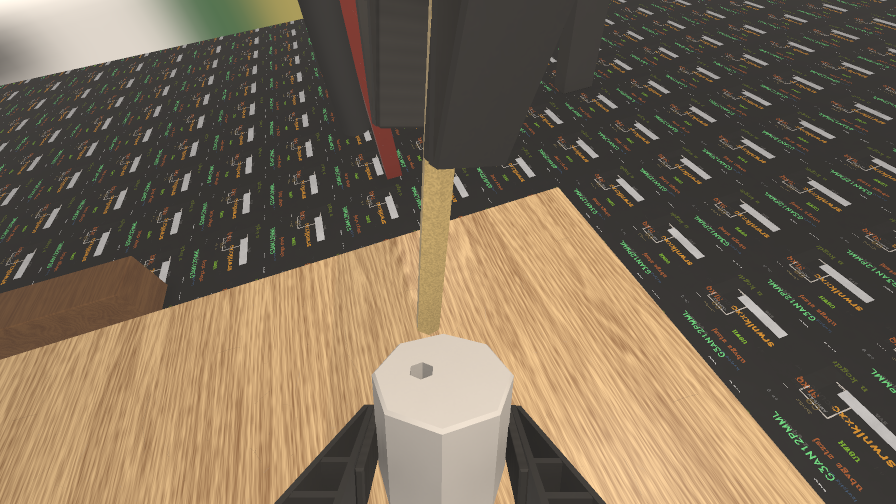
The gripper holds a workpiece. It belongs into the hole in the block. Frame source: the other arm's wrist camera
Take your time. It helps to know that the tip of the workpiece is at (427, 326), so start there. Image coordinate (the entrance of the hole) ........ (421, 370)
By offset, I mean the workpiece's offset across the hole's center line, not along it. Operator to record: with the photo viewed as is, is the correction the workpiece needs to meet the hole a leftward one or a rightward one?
Leftward
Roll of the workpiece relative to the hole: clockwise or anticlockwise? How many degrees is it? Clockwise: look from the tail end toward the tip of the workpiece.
9° anticlockwise
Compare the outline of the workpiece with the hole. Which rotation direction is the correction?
Clockwise
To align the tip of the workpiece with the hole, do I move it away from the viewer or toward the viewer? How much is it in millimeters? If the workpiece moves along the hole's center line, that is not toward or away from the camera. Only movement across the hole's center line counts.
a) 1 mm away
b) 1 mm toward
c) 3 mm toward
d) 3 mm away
b
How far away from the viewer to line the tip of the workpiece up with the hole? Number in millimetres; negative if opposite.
-1
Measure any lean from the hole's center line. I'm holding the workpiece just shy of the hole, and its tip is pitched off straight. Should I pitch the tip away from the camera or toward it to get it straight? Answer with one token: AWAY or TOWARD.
TOWARD
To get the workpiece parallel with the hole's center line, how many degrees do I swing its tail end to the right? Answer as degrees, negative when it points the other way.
-3
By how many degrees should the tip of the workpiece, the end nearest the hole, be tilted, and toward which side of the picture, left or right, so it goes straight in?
3° to the right
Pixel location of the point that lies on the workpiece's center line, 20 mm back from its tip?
(431, 268)
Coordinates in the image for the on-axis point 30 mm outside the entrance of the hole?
(419, 270)
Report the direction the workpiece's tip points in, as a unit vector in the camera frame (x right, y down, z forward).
[-0.08, 0.79, 0.60]
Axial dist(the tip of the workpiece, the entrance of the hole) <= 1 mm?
no
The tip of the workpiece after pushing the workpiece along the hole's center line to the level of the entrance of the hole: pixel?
(427, 367)
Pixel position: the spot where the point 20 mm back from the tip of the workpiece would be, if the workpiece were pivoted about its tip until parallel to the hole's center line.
(427, 256)
